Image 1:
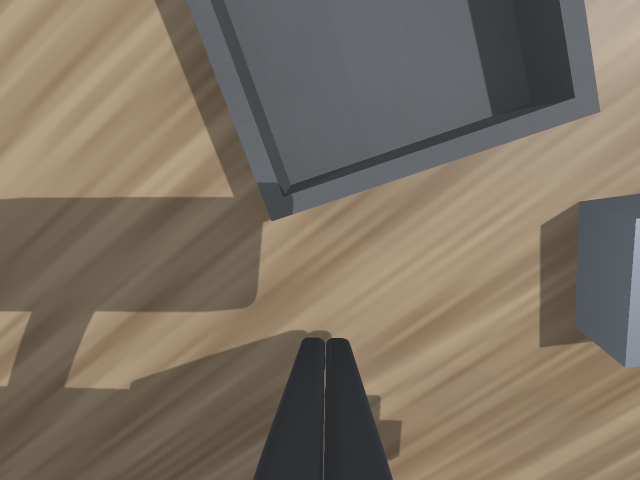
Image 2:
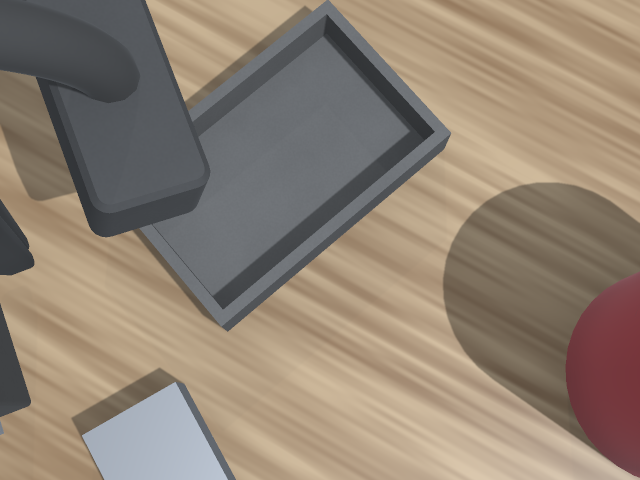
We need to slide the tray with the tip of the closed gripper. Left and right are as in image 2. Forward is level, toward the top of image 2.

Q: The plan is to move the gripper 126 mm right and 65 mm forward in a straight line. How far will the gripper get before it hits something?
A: About 33 mm
